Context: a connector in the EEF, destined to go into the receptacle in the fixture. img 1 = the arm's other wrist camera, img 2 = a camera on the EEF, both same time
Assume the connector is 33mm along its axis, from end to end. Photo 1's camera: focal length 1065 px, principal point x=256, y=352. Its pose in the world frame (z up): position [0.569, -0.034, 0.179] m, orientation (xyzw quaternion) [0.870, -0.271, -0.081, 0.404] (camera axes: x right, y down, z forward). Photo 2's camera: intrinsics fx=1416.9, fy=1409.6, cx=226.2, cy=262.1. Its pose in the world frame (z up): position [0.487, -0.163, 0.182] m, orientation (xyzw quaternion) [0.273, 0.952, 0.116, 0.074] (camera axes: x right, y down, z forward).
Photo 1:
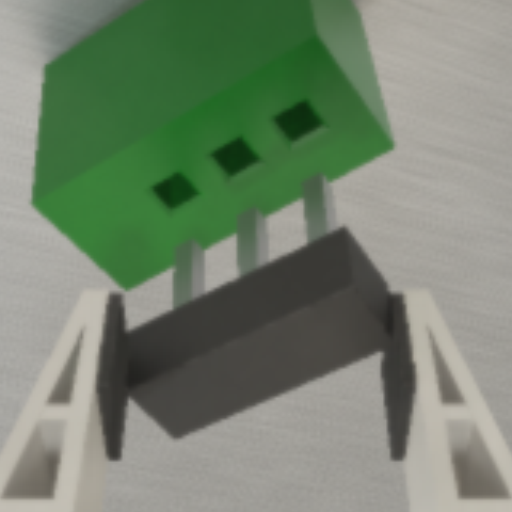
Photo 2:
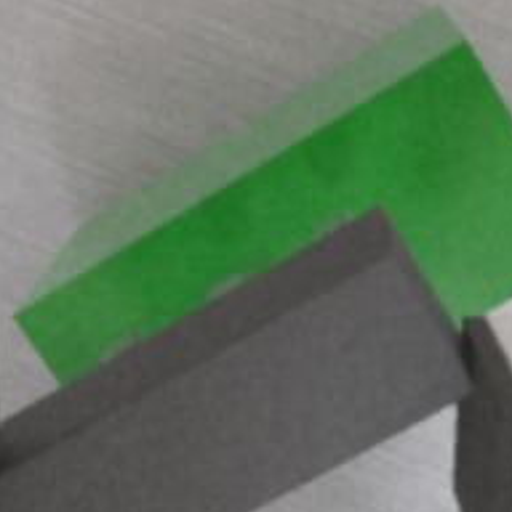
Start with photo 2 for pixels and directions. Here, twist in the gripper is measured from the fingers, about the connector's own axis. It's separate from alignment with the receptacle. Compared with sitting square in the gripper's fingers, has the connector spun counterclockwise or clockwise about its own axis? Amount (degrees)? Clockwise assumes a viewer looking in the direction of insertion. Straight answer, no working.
32° counterclockwise
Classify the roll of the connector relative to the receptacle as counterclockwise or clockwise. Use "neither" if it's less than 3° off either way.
neither
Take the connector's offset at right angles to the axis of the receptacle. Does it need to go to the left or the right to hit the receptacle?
right
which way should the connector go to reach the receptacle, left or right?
right
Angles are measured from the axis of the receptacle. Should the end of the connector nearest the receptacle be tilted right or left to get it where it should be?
right
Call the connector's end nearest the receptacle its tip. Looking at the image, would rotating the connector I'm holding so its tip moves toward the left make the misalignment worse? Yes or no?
Yes
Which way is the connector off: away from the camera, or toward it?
toward
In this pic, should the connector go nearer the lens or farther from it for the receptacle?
Farther
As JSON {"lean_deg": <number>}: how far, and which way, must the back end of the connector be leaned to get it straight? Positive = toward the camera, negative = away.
{"lean_deg": 2}
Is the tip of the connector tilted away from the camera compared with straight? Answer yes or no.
no
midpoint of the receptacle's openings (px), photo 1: x=235, y=160
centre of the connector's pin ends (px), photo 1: x=251, y=218
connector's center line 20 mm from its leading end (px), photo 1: x=255, y=303
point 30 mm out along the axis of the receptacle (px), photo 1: x=248, y=291
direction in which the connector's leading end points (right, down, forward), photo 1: [-0.03, -0.72, 0.70]
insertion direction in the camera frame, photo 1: [-0.08, -0.75, 0.66]
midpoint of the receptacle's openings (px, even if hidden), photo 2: x=258, y=313
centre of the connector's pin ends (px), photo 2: x=233, y=294
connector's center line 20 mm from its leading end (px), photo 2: x=227, y=372
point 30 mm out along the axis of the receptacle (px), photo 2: x=238, y=417
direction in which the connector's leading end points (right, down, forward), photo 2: [0.03, -0.31, 0.95]
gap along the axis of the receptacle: 9.1 mm
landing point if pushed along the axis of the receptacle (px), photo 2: x=239, y=270
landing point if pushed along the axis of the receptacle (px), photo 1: x=247, y=181
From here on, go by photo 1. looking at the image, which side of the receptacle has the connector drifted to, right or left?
right
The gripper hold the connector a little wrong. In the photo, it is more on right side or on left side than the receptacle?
Right side
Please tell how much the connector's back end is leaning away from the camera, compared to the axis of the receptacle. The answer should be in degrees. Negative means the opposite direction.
-3
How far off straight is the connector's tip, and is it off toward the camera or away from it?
3°, away from the camera
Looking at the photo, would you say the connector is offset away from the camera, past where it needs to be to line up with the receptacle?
Yes
